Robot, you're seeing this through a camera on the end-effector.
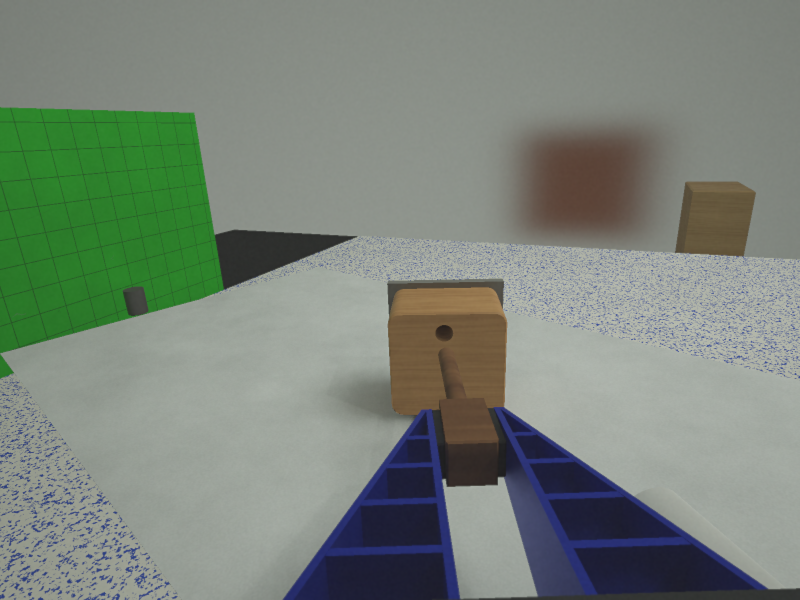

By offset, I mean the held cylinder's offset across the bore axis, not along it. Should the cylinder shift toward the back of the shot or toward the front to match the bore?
Toward the front
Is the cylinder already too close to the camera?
No
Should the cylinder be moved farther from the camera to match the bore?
No
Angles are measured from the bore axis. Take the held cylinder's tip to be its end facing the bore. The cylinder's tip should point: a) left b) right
b
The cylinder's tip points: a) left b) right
a
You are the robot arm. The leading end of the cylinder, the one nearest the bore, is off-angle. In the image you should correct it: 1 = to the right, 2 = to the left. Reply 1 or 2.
1
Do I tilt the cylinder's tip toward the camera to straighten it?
Yes.
